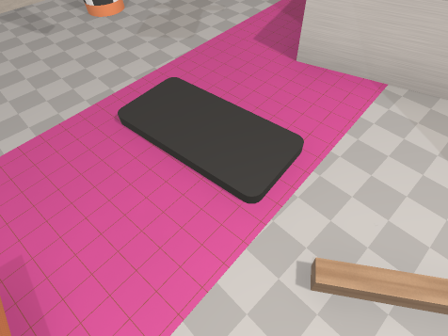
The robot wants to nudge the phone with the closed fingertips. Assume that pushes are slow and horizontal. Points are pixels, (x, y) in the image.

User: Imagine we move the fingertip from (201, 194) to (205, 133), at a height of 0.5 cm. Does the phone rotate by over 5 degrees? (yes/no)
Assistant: yes
